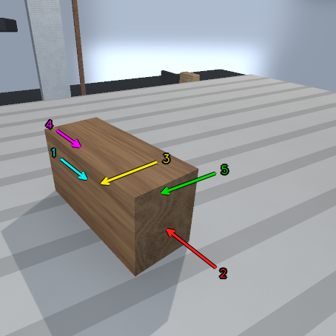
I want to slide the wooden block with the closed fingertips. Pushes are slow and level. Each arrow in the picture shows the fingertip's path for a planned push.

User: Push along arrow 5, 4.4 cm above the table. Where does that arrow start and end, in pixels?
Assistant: From [214, 173] to [162, 192]

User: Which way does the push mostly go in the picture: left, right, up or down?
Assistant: left

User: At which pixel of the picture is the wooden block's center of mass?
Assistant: [112, 181]

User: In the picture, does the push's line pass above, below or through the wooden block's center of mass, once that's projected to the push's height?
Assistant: Below it

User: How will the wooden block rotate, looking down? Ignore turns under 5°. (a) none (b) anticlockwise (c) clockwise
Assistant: c
